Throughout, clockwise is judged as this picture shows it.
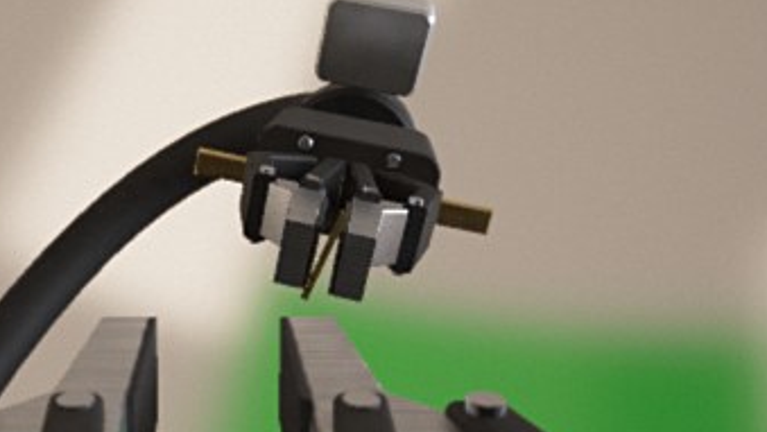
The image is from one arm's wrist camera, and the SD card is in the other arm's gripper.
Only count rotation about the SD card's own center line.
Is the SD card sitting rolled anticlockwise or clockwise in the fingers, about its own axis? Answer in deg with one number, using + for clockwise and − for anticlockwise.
13
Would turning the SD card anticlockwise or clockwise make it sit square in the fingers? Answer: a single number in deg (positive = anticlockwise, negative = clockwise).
13
